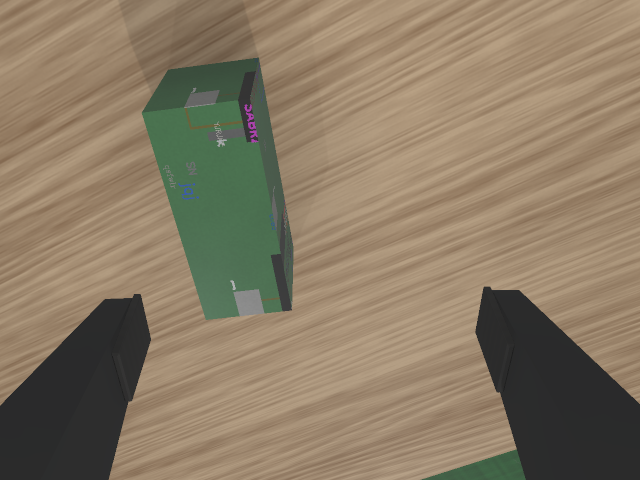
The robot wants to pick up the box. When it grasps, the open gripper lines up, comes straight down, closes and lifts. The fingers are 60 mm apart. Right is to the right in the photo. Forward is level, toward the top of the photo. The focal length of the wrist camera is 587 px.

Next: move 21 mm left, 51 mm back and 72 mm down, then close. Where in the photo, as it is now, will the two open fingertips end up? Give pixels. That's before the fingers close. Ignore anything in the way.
(156, 291) and (339, 287)

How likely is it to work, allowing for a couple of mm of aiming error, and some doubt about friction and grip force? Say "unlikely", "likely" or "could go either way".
could go either way

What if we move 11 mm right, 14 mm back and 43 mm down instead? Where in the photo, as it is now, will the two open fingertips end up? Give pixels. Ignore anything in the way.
(235, 247) and (470, 242)

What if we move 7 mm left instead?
(107, 317) and (440, 309)

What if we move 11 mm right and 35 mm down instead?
(229, 213) and (488, 208)

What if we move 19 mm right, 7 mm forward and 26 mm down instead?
(260, 208) and (543, 202)

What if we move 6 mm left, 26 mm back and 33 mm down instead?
(167, 307) and (406, 302)

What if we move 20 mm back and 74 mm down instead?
(211, 205) and (408, 201)

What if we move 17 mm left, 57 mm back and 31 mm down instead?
(144, 398) and (360, 392)

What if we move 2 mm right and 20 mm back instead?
(174, 394) and (474, 387)
